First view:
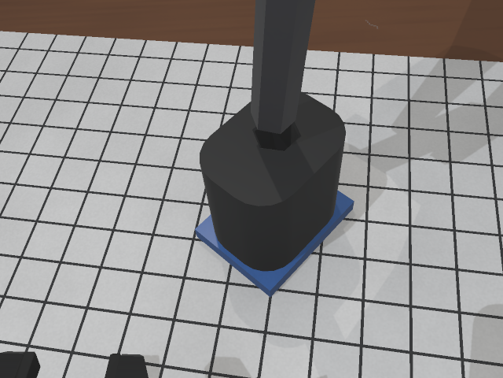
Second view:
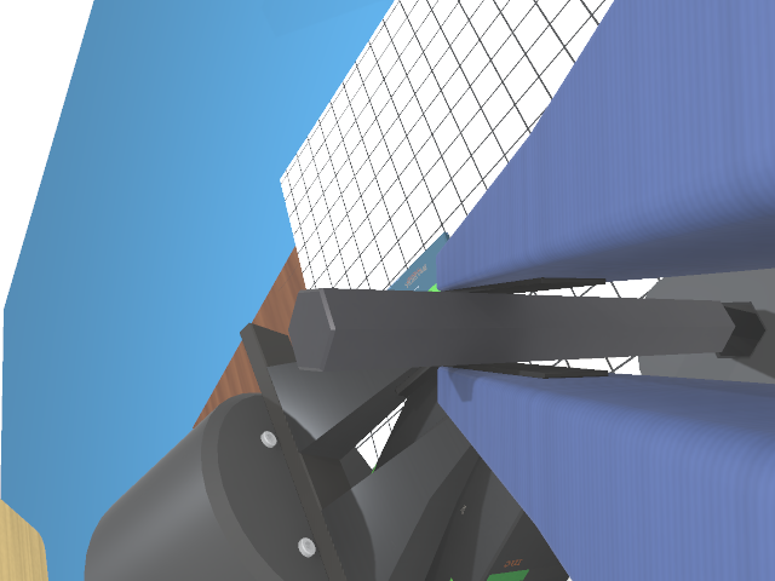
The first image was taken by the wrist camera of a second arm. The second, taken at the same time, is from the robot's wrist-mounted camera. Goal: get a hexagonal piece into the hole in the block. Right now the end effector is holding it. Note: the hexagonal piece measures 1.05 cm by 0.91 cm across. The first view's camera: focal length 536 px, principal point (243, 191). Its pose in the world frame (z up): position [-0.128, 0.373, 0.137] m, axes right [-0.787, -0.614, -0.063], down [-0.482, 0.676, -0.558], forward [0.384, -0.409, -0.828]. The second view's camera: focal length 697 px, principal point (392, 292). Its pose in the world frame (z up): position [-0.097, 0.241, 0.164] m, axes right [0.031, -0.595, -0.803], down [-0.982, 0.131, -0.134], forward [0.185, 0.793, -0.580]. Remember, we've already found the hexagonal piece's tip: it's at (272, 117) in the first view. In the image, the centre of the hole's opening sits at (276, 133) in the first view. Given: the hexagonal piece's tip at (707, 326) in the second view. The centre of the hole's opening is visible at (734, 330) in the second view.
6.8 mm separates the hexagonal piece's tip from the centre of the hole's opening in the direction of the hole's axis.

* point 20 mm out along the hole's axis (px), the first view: (275, 71)
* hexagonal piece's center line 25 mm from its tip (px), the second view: (622, 327)
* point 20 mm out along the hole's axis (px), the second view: (672, 318)
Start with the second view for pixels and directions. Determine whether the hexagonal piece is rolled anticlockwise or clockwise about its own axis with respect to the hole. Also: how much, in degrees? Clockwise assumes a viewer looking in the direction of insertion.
0 deg
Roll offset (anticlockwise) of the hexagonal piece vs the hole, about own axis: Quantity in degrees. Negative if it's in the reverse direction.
0
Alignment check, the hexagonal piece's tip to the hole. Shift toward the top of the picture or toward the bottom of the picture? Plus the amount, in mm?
0.3 mm up
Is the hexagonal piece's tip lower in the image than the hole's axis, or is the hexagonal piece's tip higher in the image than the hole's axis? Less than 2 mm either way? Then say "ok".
ok
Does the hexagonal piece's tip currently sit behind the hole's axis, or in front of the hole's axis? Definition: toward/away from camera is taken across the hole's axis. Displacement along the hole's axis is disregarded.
behind
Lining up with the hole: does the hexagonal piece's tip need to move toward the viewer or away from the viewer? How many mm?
1.2 mm toward
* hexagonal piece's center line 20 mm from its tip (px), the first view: (279, 54)
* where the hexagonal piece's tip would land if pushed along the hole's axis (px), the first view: (273, 136)
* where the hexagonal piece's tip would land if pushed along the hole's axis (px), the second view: (727, 330)
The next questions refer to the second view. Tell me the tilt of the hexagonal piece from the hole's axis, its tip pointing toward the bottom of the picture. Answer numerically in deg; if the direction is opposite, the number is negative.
-6
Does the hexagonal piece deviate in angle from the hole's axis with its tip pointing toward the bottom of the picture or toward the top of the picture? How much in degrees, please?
6 deg up
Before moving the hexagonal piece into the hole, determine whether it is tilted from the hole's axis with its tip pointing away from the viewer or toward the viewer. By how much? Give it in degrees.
1 deg away
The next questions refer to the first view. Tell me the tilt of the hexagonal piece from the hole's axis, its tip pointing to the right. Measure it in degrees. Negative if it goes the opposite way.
-5
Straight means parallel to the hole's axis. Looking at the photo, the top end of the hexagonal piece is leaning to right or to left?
right
